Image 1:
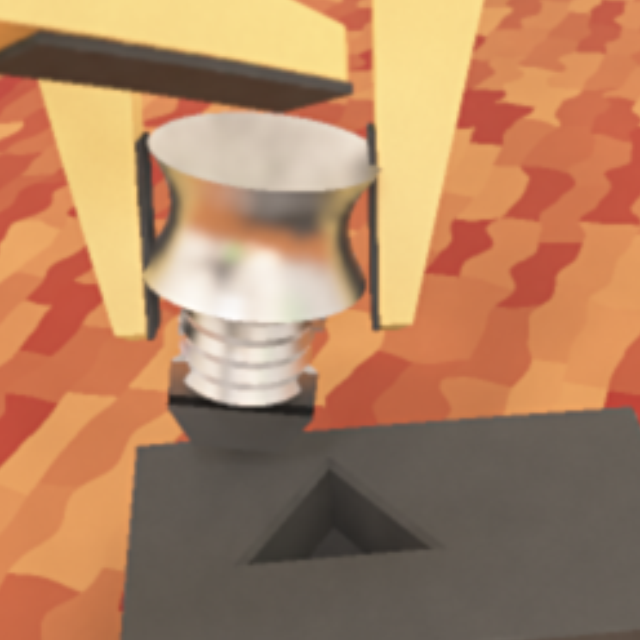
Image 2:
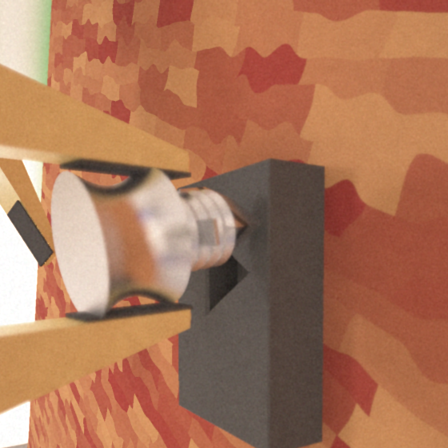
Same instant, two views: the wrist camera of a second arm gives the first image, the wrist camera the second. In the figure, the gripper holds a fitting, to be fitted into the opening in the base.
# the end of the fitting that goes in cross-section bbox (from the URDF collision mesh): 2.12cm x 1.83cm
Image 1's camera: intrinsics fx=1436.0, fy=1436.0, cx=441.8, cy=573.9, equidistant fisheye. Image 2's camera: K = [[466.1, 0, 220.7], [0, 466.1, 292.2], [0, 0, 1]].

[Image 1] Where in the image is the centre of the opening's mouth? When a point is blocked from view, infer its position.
[335, 520]

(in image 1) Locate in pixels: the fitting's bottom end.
[237, 436]

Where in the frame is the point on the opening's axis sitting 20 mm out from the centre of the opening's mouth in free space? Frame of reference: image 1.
[327, 399]

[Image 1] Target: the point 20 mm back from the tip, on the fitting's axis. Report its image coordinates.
[249, 315]

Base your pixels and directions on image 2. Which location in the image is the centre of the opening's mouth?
[218, 272]

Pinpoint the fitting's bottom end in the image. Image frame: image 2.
[243, 223]

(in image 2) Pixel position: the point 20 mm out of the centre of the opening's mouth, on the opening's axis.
[158, 272]

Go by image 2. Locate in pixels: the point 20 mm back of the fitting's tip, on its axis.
[179, 233]

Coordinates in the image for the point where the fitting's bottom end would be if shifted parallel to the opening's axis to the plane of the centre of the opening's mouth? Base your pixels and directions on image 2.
[254, 223]

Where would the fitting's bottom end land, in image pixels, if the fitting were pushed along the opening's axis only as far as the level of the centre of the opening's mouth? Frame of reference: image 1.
[240, 456]

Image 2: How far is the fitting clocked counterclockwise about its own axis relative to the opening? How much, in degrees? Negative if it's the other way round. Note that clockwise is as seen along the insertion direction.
-3

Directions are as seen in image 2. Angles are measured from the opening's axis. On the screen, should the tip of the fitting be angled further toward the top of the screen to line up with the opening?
No

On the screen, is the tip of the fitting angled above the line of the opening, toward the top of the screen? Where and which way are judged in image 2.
Yes

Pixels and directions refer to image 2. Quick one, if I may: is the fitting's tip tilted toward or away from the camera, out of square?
Away

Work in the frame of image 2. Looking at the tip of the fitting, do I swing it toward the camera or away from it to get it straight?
Toward

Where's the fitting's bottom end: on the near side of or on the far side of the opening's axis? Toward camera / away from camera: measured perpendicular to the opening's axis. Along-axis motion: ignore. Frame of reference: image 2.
near side

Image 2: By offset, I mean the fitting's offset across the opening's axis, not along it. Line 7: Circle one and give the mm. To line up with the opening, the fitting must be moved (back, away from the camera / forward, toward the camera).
Back, away from the camera, 18.2 mm

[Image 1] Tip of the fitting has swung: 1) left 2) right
1

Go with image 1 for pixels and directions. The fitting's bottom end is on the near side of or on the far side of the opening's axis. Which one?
far side

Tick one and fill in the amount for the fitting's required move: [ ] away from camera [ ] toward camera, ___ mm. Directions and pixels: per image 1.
Toward camera, 19.0 mm
